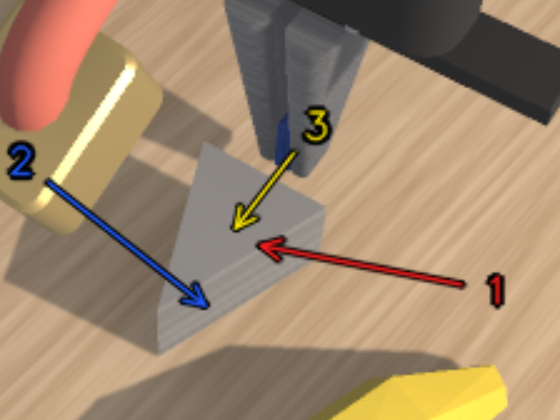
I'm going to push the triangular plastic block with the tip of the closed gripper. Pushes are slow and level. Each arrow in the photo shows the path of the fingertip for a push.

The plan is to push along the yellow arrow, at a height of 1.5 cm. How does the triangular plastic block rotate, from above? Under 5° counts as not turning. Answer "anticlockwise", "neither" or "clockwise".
neither
